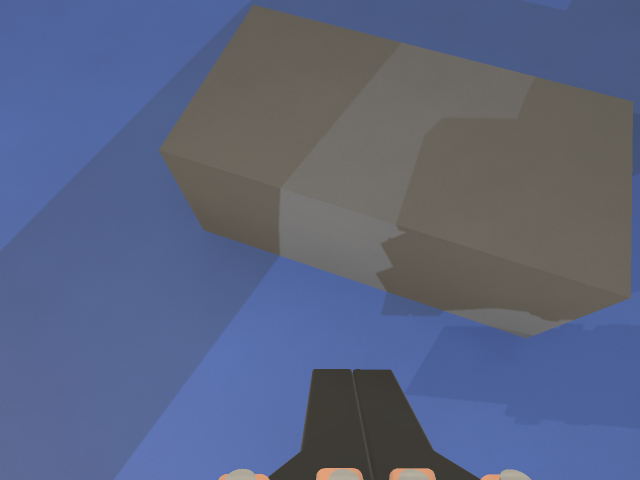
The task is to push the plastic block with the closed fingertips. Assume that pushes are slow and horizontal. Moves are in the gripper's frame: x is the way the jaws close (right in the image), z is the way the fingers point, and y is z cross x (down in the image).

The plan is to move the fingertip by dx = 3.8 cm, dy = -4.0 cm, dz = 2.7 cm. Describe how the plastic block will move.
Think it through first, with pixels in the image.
The push goes from [351, 403] to [470, 231].
In the image, it goes mostly up.
The center of mass is at [391, 173].
The push's line passes right of the center of mass.
Pushing up, right of the center of mass, turns it counterclockwise.
Answer: It slides, and turns counterclockwise by about 25° (seen from above).
